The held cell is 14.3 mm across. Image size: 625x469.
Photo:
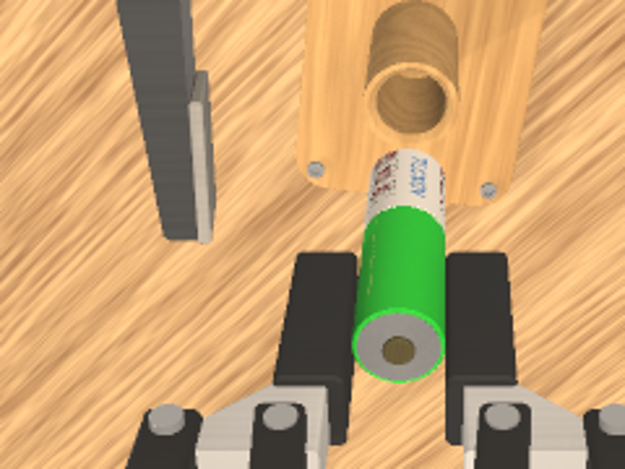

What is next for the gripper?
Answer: It's lined up and straight, so guide it straight in.

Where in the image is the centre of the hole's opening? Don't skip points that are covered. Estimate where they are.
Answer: (411, 106)

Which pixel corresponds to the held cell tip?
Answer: (407, 181)

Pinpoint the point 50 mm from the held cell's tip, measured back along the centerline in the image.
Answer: (398, 348)

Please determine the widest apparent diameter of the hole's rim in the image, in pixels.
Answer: 71 px

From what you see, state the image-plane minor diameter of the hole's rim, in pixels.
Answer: 63 px

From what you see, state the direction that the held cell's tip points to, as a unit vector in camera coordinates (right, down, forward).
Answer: [0.00, -0.52, 0.85]

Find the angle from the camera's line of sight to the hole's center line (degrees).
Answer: 27 degrees

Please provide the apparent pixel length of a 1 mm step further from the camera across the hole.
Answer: 4.3

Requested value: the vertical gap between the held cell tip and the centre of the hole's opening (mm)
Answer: 31 mm

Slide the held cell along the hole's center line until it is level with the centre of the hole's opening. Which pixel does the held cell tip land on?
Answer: (411, 106)
